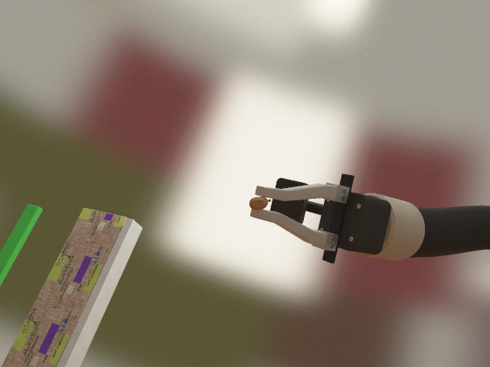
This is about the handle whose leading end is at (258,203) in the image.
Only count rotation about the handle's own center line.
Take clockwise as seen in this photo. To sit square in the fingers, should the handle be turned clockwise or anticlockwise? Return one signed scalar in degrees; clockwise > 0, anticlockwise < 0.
18.3
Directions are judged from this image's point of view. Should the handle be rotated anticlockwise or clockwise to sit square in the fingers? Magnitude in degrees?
18.3 deg clockwise
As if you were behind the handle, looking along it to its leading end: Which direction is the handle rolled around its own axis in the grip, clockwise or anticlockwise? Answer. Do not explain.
Clockwise
